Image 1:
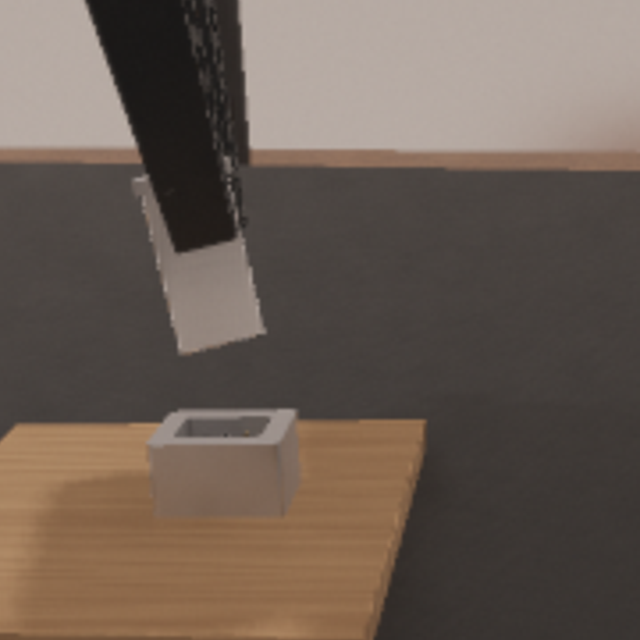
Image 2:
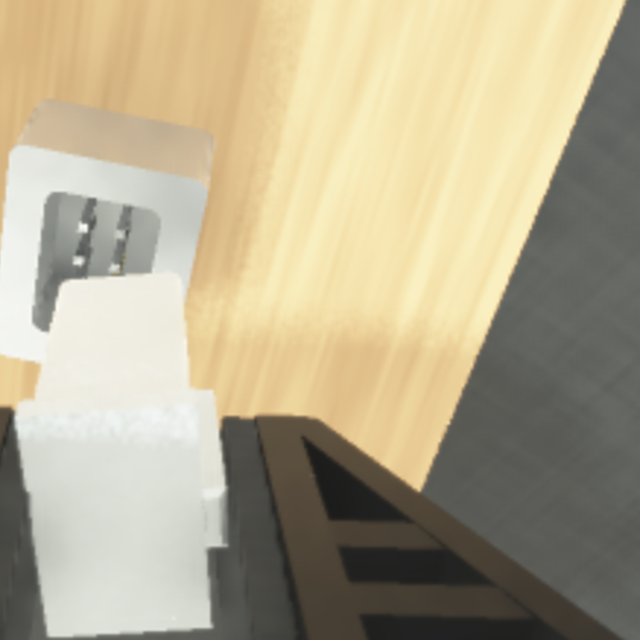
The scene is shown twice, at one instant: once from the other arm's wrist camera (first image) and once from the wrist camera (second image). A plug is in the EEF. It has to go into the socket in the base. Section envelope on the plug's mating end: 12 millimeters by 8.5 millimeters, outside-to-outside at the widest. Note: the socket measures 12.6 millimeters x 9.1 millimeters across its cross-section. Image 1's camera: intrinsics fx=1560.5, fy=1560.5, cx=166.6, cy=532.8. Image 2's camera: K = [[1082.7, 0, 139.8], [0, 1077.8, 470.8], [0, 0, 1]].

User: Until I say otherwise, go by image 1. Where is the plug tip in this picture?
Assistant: [221, 341]

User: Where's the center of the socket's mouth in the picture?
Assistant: [222, 427]

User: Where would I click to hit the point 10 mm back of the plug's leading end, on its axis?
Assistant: [205, 271]

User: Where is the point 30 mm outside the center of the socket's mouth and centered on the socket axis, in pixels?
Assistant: [204, 212]

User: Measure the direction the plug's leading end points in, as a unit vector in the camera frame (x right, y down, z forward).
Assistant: [0.24, 0.94, 0.25]

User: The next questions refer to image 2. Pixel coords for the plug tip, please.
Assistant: [127, 355]

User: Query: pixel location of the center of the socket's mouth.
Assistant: [93, 273]

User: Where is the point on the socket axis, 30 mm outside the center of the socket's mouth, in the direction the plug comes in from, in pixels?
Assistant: [20, 507]

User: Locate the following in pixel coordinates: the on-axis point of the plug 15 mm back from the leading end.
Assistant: [122, 448]

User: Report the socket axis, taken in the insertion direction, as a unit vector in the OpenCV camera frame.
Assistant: [0.11, -0.60, 0.79]

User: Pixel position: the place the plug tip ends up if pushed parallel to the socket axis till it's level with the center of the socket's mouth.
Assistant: [143, 282]

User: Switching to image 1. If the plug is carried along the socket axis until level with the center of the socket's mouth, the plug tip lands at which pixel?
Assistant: [228, 418]

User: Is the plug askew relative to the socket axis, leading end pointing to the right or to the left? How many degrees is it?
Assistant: 9 degrees right

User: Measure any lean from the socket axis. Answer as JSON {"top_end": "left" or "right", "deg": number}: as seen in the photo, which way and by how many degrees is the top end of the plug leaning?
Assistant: {"top_end": "left", "deg": 9}

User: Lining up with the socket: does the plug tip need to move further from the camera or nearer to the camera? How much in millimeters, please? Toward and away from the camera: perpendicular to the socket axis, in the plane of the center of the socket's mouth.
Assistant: 4.0 mm nearer

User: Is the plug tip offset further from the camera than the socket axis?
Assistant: Yes

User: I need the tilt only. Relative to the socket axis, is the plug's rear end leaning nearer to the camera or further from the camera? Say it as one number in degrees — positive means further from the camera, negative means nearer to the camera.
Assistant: 6

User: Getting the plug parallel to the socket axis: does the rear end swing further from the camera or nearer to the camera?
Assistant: Nearer

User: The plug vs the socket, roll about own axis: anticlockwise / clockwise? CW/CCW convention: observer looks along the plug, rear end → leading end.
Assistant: Anticlockwise

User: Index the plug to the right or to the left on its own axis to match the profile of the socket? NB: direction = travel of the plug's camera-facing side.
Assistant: Left

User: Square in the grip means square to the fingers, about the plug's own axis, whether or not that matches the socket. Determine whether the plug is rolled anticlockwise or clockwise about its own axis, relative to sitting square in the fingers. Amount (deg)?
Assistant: 6 degrees anticlockwise

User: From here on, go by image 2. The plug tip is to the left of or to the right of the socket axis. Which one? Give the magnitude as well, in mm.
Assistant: 4.1 mm right

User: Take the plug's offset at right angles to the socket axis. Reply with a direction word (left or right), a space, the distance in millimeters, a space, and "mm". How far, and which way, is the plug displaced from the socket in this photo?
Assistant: right 4.1 mm

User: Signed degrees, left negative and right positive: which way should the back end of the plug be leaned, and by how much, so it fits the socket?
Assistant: -3°

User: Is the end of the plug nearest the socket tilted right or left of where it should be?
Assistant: left
